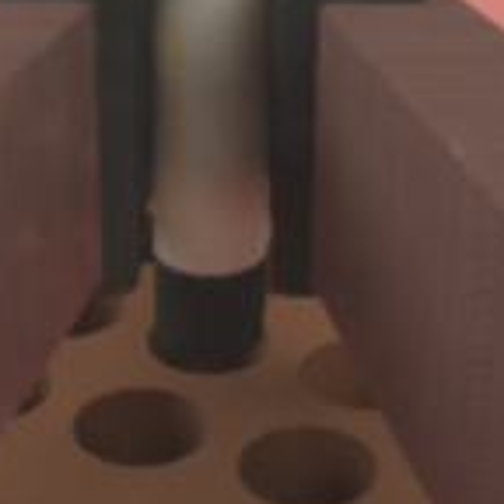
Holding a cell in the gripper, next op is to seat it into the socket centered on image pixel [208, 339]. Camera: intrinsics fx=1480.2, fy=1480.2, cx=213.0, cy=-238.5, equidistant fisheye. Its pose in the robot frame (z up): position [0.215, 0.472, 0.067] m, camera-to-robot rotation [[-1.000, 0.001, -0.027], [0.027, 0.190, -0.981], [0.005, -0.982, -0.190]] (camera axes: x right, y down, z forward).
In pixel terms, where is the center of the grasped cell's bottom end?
(209, 334)
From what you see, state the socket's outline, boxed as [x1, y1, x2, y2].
[146, 307, 271, 374]
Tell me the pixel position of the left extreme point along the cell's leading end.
(156, 333)
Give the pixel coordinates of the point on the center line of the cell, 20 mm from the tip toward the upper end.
(211, 150)
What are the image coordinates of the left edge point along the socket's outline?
(146, 339)
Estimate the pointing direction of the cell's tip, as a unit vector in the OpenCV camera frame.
[-0.01, 0.98, 0.19]
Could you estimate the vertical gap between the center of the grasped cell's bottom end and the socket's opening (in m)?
0.0049
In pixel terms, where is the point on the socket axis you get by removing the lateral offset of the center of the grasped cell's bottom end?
(208, 299)
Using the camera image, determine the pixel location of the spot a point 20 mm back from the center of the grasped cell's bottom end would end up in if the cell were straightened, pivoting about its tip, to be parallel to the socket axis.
(210, 149)
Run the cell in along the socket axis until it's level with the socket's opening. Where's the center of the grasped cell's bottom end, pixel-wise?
(209, 375)
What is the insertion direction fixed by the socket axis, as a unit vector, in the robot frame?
[0.00, 0.00, -1.00]
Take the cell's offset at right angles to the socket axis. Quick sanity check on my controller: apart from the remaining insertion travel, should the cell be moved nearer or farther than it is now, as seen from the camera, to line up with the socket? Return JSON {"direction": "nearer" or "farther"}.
{"direction": "farther"}
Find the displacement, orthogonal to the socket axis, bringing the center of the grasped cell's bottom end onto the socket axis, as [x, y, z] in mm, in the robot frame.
[-0.1, -6.4, 0.0]
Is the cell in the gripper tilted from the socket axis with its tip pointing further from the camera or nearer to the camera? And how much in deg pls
0.2° further
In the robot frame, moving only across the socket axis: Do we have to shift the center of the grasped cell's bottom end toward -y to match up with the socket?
yes
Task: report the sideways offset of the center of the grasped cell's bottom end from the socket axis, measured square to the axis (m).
0.0064
